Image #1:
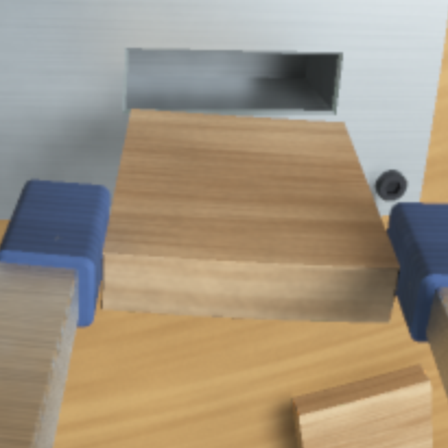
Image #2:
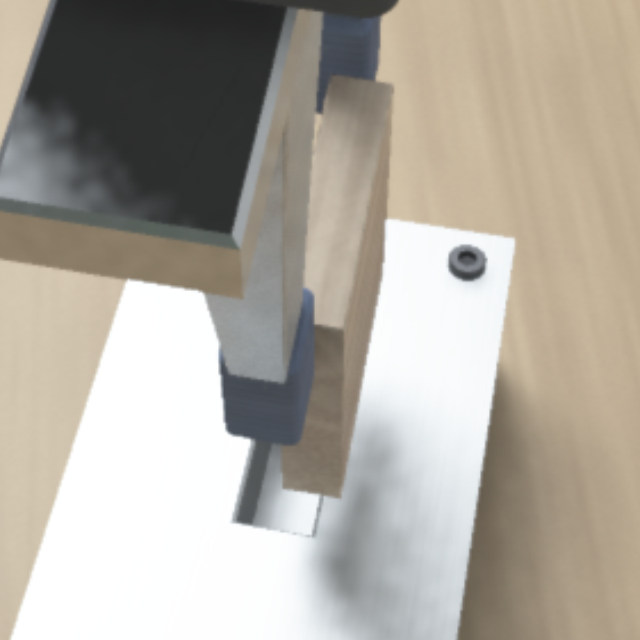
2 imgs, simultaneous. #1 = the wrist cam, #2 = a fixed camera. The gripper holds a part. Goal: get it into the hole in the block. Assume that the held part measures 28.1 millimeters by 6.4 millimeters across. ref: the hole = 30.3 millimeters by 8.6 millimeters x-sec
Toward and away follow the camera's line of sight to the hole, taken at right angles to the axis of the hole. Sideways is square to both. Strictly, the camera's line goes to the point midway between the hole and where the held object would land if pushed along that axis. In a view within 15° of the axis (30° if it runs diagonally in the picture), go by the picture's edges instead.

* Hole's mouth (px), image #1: (234, 82)
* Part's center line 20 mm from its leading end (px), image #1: (242, 205)
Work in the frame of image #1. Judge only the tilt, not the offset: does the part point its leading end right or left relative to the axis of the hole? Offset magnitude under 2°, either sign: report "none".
Right
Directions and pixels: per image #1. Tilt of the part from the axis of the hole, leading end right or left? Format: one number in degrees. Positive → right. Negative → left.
8
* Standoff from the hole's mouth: 10 mm
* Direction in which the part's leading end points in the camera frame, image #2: [0.00, 0.57, 0.82]
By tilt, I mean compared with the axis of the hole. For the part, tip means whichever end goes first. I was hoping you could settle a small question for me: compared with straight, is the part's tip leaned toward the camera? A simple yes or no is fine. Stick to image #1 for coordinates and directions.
No
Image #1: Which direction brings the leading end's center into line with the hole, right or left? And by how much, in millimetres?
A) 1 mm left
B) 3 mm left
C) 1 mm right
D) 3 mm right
D
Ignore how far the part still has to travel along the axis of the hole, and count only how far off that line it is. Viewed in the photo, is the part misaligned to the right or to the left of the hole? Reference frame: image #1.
Left
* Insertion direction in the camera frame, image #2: [-0.02, 0.70, 0.72]
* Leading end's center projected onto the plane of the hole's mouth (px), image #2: (332, 430)
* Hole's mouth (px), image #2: (299, 414)
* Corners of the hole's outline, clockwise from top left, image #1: (128, 51), (339, 55), (333, 111), (125, 110)
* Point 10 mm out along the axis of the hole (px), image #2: (300, 363)
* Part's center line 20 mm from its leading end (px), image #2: (336, 291)
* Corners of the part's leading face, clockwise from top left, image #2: (329, 265), (383, 274), (340, 499), (282, 489)
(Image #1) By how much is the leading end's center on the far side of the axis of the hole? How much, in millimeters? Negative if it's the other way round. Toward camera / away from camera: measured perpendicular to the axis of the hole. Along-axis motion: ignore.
3
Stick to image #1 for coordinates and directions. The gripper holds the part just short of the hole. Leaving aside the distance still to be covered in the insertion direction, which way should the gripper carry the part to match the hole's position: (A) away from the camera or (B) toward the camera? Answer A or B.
B
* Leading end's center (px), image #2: (334, 378)
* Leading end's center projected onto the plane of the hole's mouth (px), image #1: (222, 110)
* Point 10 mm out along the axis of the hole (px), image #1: (249, 107)
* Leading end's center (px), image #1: (236, 137)
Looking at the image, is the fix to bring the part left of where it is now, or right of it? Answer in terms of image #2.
The fix is to bring it left.
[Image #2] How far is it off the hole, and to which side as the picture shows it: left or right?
4 mm to the right
